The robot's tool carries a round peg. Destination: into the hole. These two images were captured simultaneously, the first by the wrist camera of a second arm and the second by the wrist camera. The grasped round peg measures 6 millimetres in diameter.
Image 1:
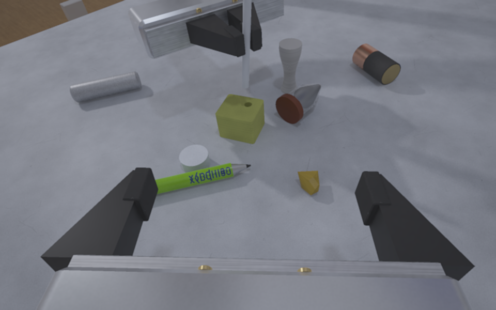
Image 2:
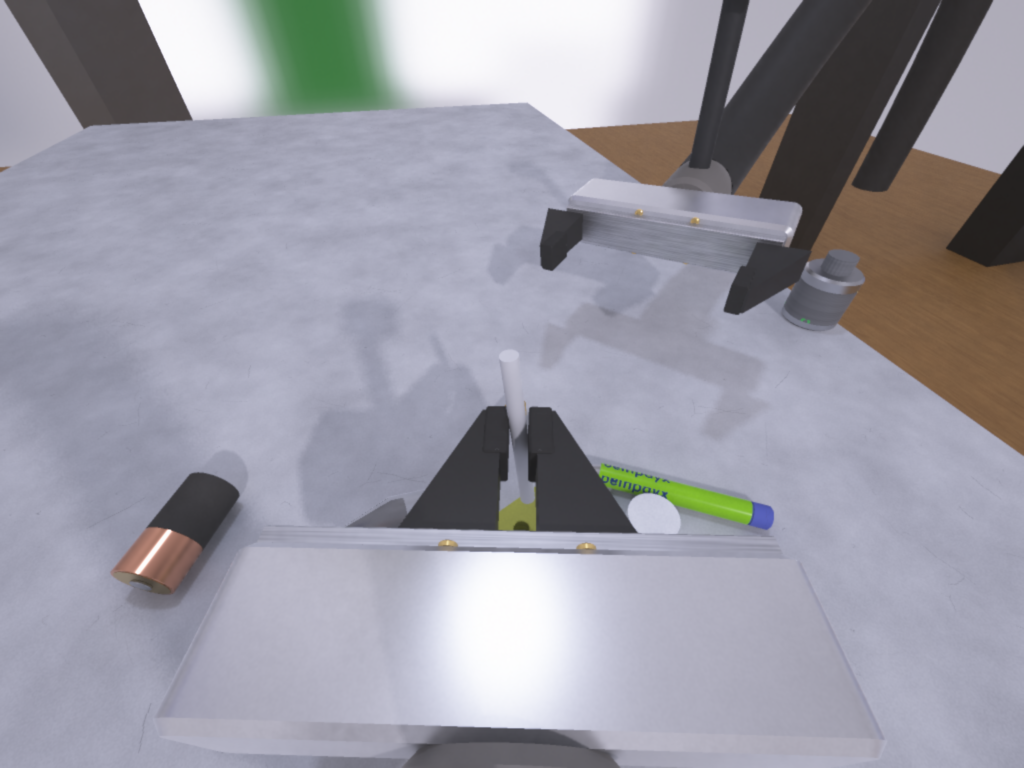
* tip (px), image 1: (245, 86)
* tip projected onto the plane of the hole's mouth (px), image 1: (247, 106)
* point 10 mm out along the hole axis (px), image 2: (522, 516)
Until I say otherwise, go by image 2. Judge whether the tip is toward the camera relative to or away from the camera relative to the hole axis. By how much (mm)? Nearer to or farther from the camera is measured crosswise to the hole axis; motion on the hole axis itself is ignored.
2 mm away
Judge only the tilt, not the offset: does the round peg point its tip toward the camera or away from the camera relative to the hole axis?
toward
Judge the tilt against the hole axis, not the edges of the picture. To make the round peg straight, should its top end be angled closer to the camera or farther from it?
It should be angled closer to the camera.
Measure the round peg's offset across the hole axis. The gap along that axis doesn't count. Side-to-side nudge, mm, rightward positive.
-2 mm
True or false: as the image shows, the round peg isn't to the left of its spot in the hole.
True
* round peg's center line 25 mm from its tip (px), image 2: (522, 460)
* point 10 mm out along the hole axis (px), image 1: (247, 95)
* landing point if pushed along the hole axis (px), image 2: (526, 523)
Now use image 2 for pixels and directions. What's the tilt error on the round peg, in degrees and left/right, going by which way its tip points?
6° right
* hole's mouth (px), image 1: (247, 104)
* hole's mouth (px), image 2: (521, 528)
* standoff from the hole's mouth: 22 mm
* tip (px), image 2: (527, 497)
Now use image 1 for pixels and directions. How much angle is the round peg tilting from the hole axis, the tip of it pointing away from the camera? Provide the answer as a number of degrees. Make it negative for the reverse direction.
-1
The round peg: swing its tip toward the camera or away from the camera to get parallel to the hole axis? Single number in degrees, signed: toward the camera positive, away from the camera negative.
-1
